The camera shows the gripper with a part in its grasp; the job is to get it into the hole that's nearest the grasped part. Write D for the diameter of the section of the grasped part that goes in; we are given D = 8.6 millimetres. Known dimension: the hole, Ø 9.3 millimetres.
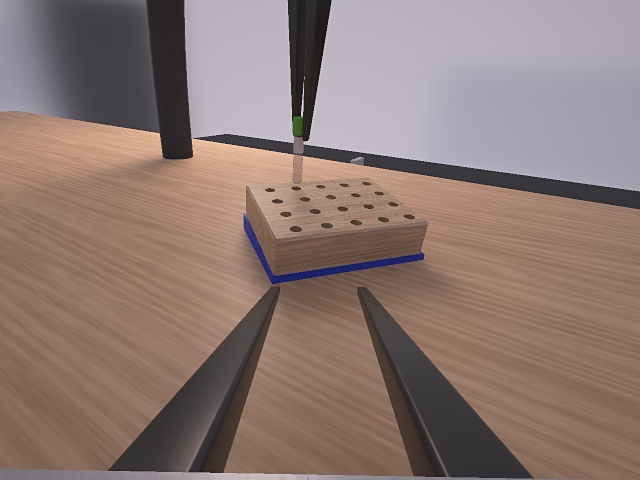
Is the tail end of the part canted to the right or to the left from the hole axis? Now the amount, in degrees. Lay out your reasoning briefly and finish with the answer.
Tip at [297, 182]
50 mm back along its center line: [299, 126]
If it were straight, that would be at [300, 126]
The difference has a component of 1.2 px to the left
At about 1.18 px/mm, that's 1.2 / 1.18 = 1.0 mm
Its tail end leans asin(1.0 / 50) = 1° that way, so its tip points to the right
=> left, 1 deg

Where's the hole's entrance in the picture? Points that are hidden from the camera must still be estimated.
[296, 188]

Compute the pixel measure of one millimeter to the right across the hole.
1.1

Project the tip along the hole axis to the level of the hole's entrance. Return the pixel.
[296, 188]
